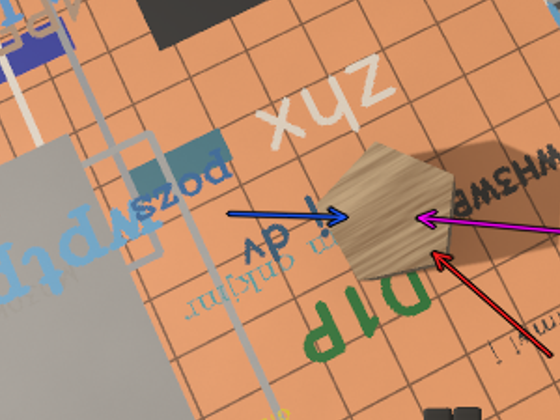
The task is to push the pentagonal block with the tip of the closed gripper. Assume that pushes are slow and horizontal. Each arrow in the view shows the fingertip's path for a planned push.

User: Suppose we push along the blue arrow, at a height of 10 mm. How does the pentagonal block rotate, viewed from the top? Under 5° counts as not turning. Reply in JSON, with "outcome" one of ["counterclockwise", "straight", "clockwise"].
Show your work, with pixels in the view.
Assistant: The push goes from [229, 213] to [345, 217].
In the view, it goes mostly right.
The center of mass is at [395, 216].
The push's line passes through the center of mass.
Pushing right, through the center of mass, slides it with almost no turn.
Answer: {"outcome": "straight"}
